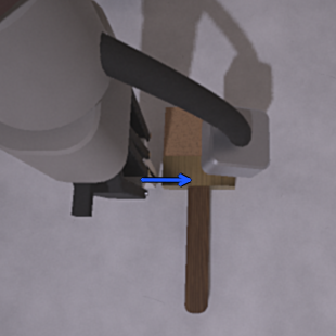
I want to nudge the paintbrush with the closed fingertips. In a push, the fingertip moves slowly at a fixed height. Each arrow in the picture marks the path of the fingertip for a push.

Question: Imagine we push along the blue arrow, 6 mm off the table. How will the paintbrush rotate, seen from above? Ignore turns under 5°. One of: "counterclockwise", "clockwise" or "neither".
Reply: neither
